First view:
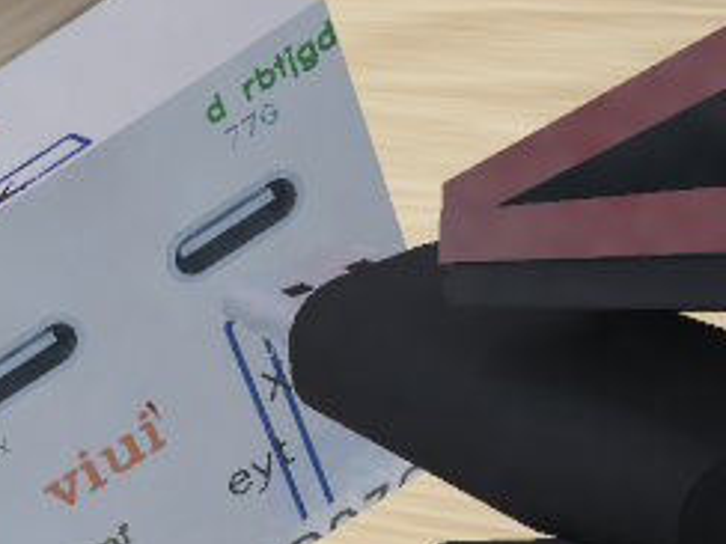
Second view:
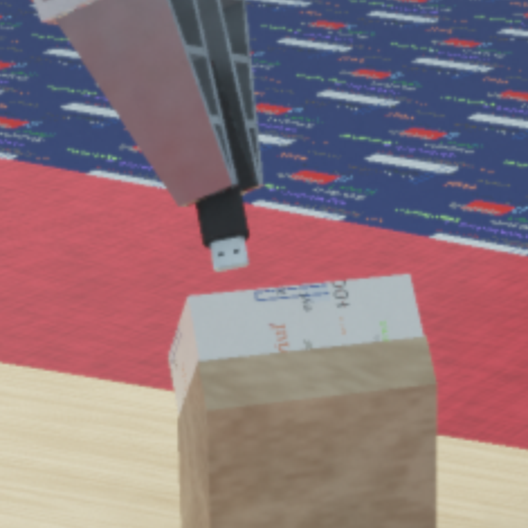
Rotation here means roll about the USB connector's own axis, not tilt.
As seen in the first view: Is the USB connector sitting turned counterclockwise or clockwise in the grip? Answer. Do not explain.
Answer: counterclockwise
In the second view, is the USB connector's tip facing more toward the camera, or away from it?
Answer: toward
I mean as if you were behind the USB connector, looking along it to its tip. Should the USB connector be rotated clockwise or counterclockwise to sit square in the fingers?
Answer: clockwise
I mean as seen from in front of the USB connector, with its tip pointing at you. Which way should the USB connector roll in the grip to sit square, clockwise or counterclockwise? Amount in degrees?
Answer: 22° counterclockwise
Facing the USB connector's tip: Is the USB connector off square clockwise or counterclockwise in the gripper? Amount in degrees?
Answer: 22° clockwise
